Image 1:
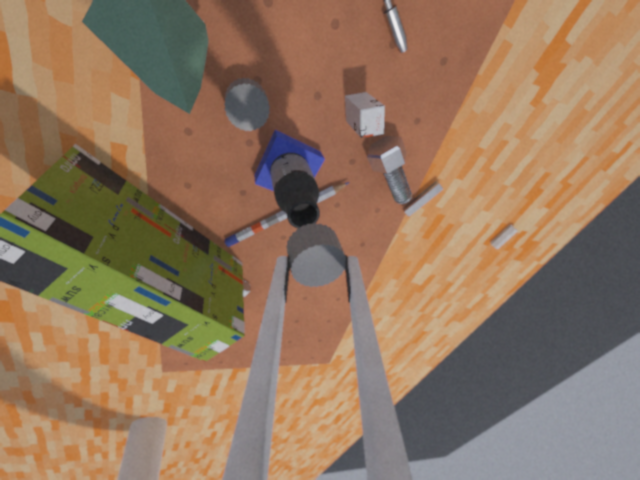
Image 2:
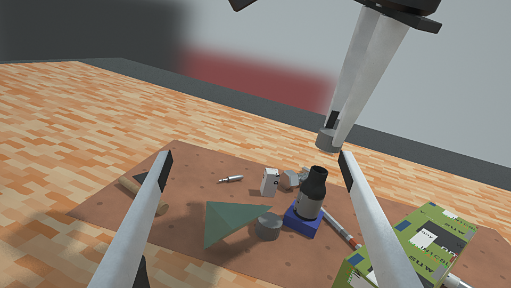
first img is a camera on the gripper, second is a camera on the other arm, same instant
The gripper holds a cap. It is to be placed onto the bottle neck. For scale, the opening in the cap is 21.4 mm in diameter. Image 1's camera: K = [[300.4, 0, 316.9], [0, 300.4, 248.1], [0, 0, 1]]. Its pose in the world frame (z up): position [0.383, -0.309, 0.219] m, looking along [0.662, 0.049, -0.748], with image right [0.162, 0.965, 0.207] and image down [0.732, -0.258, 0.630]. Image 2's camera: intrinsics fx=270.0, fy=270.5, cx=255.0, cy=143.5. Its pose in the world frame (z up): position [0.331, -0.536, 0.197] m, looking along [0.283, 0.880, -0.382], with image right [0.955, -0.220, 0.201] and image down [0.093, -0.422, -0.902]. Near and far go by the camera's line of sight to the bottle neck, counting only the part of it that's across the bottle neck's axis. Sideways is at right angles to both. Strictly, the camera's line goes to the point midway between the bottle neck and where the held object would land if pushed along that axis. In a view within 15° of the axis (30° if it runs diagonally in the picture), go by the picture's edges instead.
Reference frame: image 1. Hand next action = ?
It's lined up and straight, so guide it straight on.
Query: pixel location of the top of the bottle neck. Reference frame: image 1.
(303, 215)
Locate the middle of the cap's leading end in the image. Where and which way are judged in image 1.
(312, 244)
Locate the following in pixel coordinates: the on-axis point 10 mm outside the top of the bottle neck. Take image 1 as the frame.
(307, 225)
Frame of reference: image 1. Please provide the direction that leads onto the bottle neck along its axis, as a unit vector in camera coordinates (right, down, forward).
[-0.21, -0.63, 0.75]
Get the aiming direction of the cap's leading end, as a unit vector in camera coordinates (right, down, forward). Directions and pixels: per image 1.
[-0.21, -0.63, 0.75]
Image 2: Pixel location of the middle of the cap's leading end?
(327, 147)
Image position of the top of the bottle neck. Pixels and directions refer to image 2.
(319, 169)
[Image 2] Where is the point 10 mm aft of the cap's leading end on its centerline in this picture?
(330, 138)
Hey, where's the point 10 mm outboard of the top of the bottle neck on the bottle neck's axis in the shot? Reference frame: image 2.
(322, 161)
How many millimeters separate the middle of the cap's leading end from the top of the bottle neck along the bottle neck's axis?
27.2 mm
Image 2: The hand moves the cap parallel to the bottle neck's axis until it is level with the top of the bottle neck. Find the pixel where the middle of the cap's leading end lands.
(319, 169)
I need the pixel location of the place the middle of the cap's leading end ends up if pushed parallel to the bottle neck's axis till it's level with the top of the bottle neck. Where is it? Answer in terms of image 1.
(303, 216)
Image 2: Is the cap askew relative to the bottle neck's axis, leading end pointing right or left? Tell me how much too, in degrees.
0°
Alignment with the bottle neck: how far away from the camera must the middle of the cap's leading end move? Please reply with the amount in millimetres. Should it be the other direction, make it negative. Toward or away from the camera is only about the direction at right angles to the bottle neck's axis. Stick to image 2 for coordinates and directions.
0.3
